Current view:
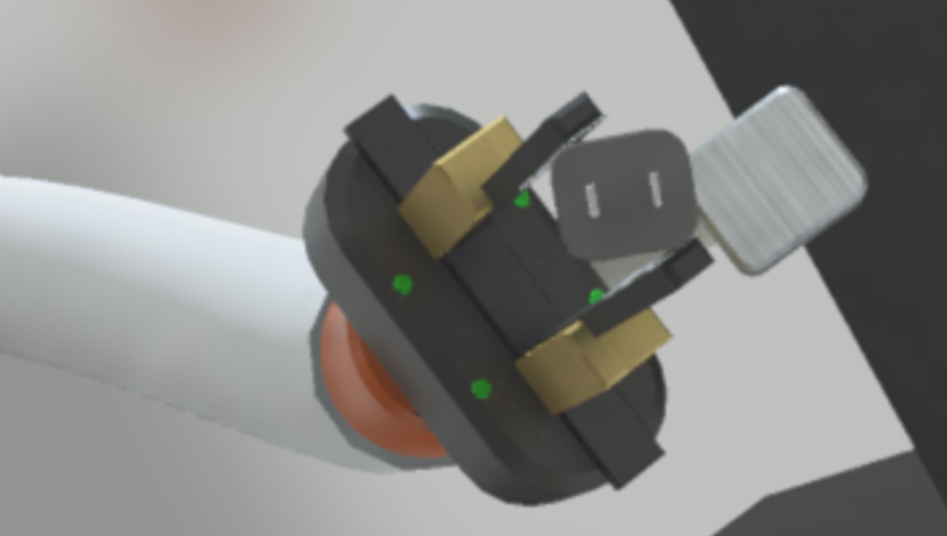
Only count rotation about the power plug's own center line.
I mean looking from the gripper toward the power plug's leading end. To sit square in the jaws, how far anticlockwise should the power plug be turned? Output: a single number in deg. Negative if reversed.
-27
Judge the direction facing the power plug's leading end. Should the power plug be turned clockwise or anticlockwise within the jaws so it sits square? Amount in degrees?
anticlockwise, 27°
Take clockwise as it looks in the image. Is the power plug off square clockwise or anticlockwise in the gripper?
clockwise
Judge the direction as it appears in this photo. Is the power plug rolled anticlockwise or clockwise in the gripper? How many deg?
clockwise, 27°
